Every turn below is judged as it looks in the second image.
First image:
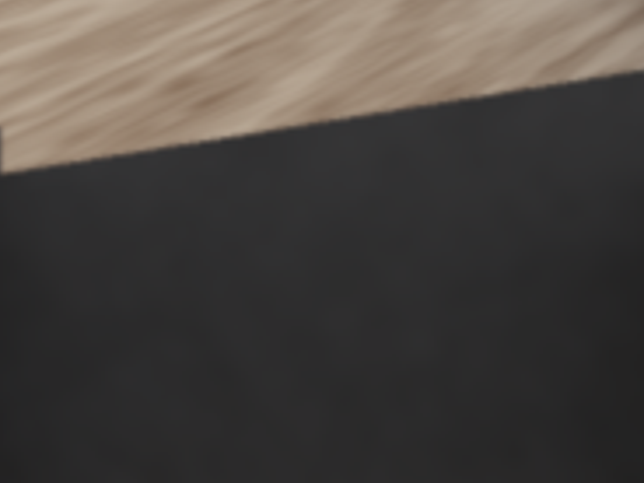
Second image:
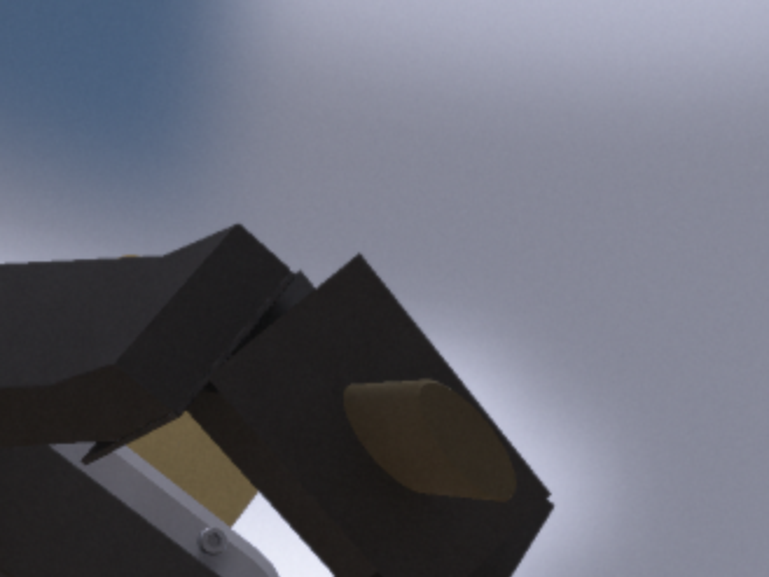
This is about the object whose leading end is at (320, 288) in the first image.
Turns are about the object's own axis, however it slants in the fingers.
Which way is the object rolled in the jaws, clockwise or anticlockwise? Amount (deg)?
9.0° clockwise

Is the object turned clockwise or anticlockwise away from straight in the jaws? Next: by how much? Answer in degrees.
9.0° clockwise
